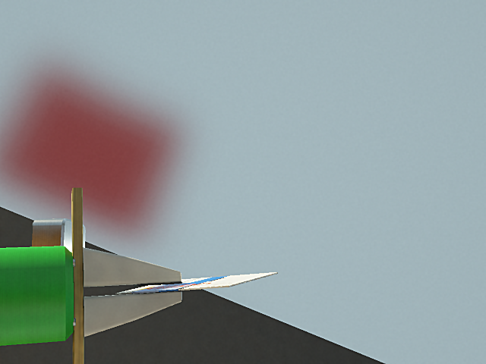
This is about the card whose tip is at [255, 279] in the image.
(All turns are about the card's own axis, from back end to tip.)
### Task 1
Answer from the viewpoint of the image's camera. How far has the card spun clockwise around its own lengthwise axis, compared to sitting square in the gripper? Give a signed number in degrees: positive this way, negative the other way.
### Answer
-7.2
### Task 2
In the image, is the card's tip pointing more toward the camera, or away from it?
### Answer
Toward
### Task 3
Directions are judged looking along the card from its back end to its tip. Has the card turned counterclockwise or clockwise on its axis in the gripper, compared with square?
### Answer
Clockwise
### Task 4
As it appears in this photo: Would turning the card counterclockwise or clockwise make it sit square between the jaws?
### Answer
Clockwise
